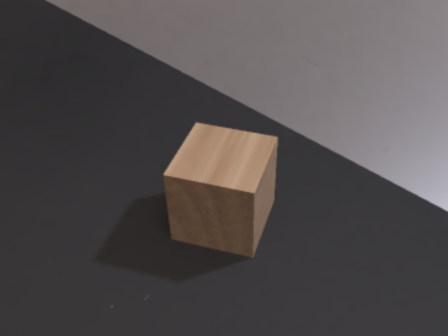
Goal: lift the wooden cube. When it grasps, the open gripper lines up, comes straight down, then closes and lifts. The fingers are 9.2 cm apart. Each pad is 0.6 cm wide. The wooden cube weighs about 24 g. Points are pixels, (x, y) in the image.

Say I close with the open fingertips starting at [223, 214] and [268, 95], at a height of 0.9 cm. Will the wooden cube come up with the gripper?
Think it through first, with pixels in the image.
Way in: a finger hits the wooden cube at [228, 169].
Answer: No.
